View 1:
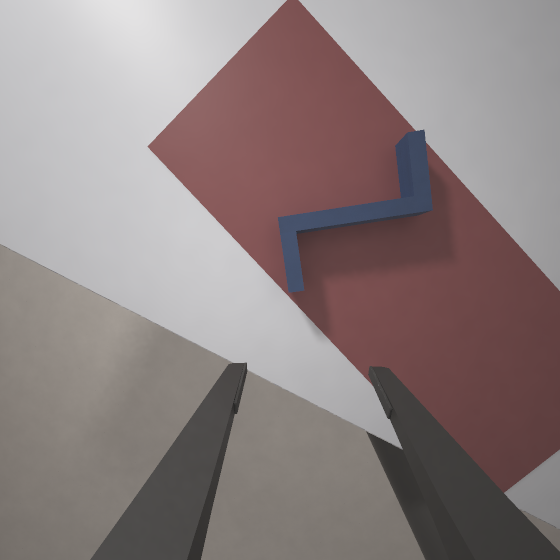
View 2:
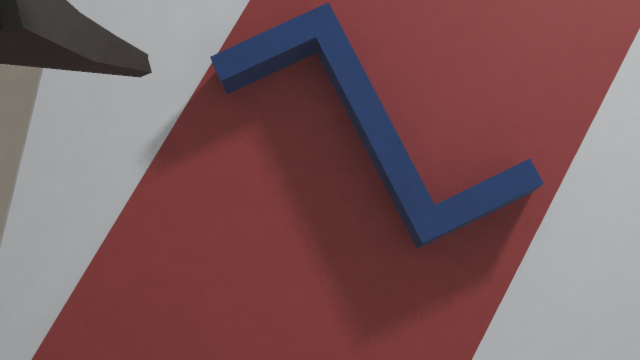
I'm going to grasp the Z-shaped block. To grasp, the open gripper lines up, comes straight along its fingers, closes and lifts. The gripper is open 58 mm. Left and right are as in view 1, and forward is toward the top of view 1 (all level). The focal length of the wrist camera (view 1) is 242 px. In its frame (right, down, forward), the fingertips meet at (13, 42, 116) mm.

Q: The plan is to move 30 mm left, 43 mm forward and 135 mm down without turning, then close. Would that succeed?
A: No
